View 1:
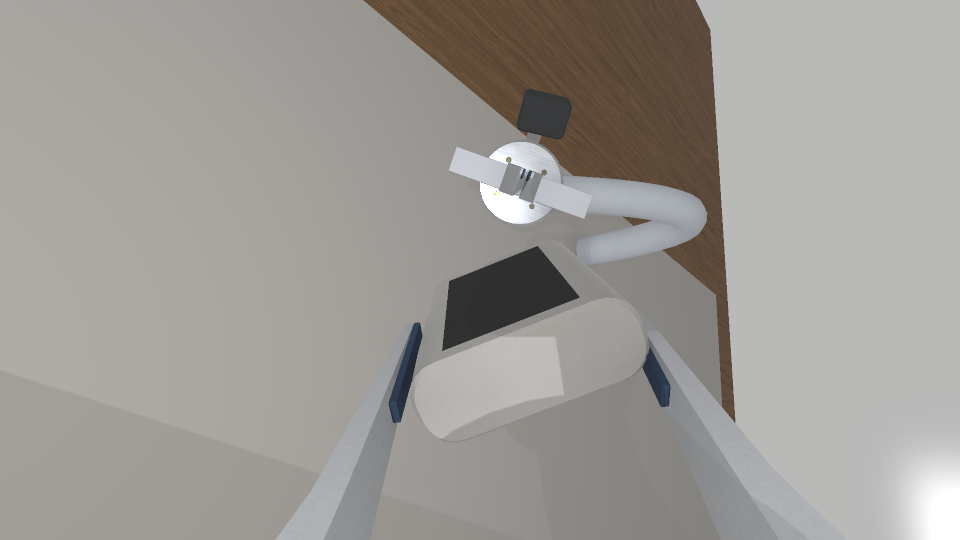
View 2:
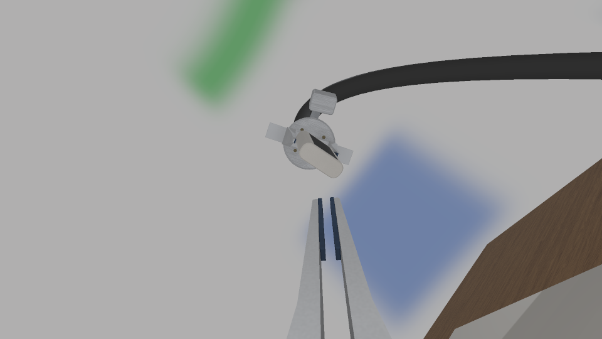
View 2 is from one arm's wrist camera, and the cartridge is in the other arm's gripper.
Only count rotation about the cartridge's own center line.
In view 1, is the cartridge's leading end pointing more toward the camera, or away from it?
Away

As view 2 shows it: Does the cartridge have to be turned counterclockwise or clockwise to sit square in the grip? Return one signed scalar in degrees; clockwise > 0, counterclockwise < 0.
-16
